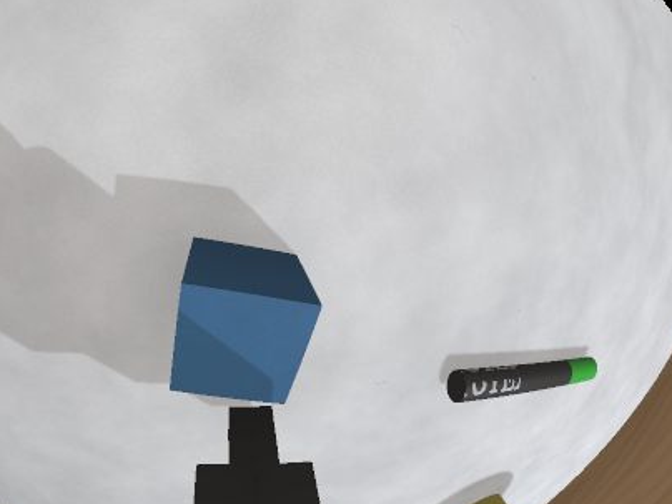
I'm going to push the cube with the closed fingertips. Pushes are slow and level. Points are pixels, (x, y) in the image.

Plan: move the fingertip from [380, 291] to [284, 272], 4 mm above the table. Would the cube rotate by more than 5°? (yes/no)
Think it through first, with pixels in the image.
In the image, it goes mostly left.
The center of mass is at [237, 317]. Projected to the push's height, it's at [236, 297].
The push's line passes above the center of mass.
Pushing left, above the center of mass, turns it counterclockwise.
Answer: yes
